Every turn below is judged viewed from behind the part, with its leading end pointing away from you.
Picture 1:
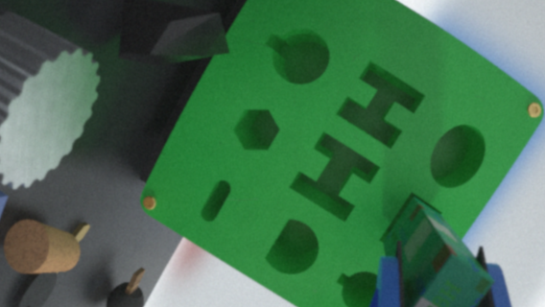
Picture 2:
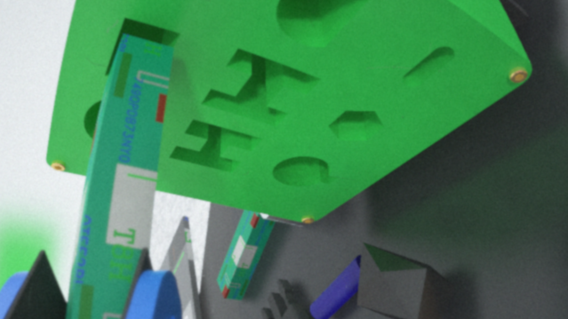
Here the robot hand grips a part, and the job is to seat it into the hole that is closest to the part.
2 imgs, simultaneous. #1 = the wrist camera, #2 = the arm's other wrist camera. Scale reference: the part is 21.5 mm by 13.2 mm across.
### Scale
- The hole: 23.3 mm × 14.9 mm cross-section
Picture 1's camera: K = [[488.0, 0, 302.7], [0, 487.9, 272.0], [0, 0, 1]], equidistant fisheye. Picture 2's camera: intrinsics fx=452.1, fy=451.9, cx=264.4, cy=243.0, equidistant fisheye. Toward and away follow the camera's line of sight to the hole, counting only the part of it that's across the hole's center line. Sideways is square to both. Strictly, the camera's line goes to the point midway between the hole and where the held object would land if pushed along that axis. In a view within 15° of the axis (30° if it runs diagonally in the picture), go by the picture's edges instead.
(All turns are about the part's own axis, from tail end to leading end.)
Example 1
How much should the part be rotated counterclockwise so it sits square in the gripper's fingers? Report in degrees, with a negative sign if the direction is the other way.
30

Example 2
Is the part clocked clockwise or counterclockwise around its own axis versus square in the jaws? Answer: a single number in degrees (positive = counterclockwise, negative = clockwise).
-30

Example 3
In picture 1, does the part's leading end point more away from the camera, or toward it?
away
